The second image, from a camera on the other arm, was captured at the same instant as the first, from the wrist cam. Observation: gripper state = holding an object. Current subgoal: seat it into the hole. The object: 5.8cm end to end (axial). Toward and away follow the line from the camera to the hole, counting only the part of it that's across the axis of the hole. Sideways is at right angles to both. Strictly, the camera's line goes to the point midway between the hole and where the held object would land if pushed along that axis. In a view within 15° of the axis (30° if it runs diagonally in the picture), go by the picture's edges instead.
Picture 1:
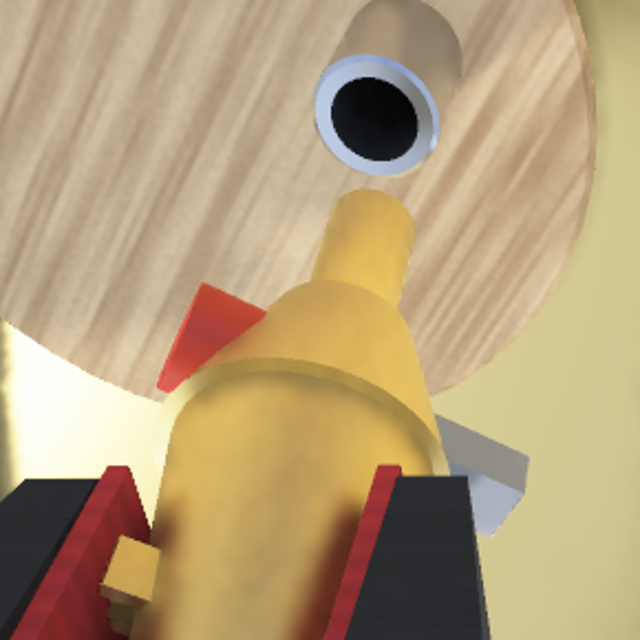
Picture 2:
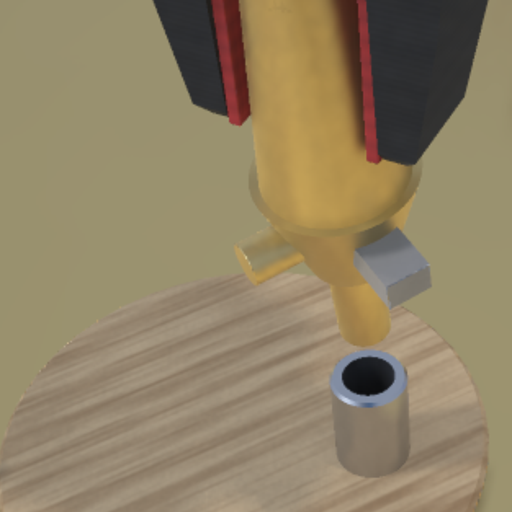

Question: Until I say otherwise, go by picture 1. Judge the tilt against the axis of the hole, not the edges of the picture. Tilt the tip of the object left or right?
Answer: Right

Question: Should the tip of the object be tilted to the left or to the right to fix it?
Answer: The tip should be tilted to the right.

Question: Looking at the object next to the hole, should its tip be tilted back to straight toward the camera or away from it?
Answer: Its tip should be tilted back away from the camera.

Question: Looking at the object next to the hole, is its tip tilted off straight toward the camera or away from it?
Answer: Its tip is tilted off toward the camera.

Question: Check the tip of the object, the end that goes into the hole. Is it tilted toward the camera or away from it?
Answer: Toward the camera

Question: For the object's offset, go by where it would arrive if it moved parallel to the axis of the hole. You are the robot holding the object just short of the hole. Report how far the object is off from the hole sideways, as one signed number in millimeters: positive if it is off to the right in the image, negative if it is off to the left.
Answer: +3 mm

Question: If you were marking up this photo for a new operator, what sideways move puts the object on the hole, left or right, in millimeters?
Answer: Left, 3 mm

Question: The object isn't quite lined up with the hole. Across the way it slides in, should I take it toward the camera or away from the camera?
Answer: toward

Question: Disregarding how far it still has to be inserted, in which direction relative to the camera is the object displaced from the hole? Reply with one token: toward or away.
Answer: away

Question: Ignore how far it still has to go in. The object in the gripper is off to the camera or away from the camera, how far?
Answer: Away from the camera, 2 mm.
